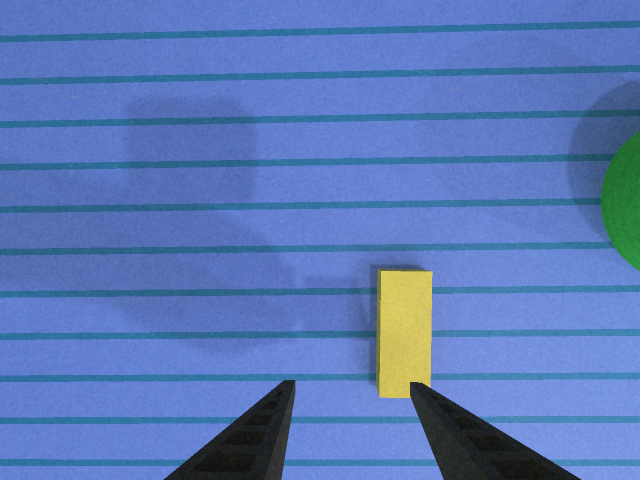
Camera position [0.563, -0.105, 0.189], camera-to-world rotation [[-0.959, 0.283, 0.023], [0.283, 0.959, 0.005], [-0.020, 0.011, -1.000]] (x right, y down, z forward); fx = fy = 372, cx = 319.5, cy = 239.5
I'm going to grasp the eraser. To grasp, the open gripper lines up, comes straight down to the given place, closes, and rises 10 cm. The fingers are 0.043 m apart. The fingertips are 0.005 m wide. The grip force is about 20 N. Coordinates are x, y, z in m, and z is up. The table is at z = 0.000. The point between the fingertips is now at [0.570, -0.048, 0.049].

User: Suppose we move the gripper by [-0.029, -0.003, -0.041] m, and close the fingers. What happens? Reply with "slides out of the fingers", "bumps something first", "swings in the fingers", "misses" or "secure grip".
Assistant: secure grip
